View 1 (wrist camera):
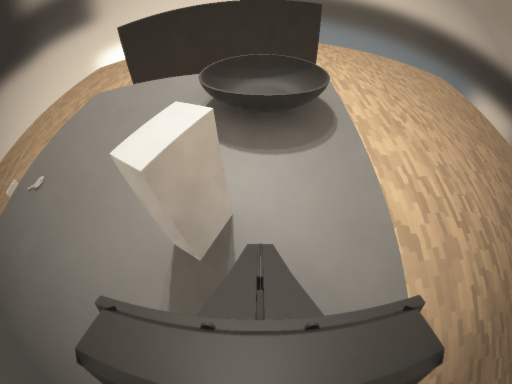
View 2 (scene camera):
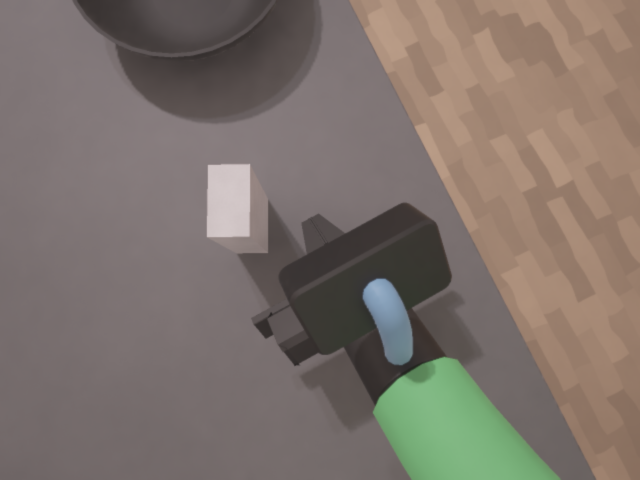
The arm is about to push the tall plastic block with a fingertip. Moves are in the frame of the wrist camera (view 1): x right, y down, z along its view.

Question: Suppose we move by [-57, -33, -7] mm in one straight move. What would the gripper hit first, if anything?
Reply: The tall plastic block

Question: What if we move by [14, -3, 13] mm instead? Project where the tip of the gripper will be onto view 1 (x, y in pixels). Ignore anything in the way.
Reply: [281, 240]

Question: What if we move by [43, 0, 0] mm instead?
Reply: [327, 247]

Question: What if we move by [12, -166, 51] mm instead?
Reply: [270, 58]
